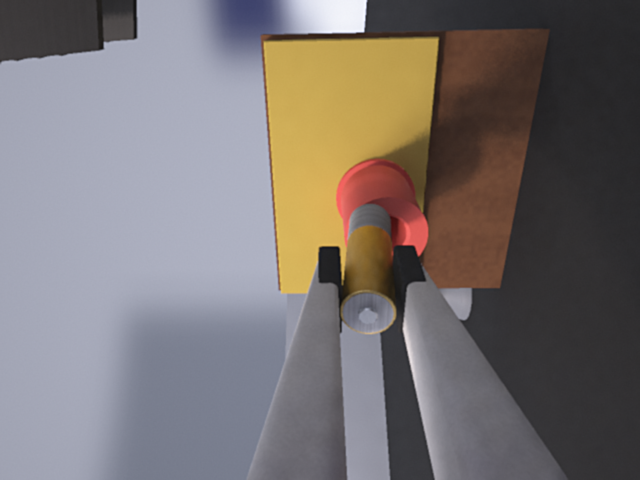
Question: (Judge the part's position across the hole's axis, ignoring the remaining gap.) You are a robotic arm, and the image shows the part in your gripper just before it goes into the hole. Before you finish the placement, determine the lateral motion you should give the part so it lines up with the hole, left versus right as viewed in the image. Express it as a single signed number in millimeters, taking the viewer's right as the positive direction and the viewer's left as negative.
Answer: +4.3 mm

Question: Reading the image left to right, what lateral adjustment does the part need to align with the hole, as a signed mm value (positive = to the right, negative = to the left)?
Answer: +4.3 mm

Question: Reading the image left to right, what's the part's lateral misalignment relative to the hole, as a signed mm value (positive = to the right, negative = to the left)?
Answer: -4.3 mm

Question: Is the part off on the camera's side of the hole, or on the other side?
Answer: the camera's side

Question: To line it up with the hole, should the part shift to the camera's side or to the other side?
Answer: the other side

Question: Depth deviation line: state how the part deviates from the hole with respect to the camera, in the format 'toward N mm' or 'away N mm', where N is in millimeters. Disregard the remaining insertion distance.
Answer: toward 7.5 mm

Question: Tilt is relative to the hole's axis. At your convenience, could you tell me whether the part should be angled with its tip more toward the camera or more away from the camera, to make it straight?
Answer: Away

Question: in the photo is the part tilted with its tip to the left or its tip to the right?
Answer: right

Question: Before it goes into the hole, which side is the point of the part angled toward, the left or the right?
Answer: It's angled toward the right.

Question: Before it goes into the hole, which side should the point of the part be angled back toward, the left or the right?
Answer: It should be angled back toward the left.
